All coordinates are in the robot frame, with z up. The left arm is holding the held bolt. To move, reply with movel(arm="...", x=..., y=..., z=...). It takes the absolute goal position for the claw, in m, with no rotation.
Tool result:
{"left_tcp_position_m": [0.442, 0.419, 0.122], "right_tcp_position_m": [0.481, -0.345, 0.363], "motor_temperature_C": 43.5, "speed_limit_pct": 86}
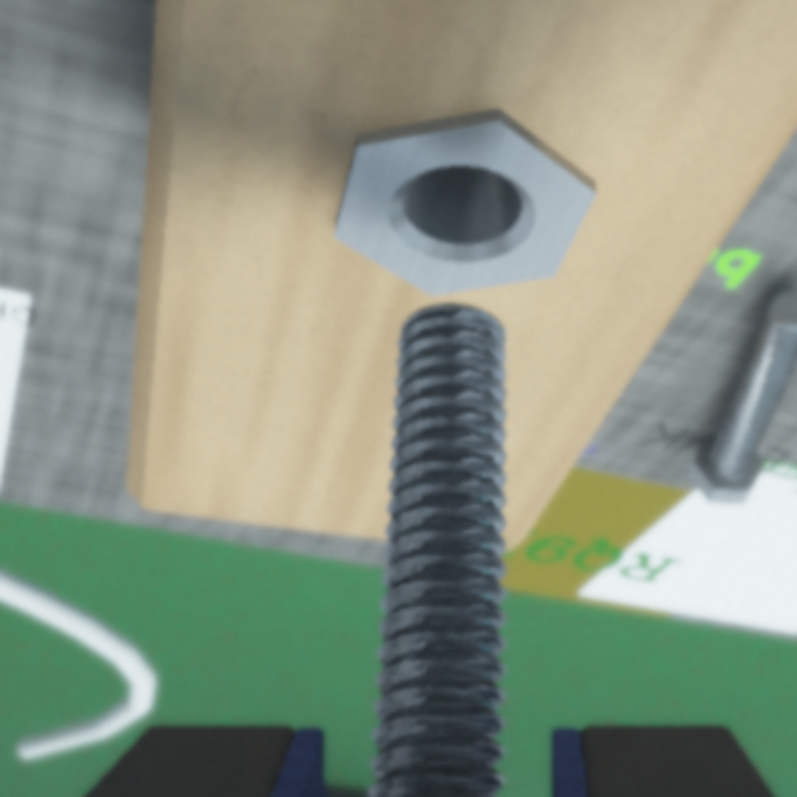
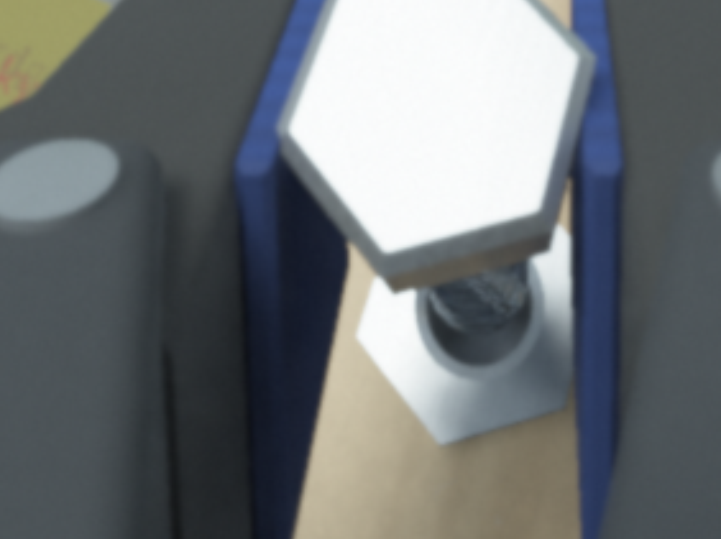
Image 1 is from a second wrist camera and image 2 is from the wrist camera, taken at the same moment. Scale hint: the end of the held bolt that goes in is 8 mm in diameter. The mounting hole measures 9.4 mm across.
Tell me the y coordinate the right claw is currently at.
-0.345 m
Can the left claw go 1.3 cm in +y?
movel(arm="left", x=0.442, y=0.432, z=0.122)
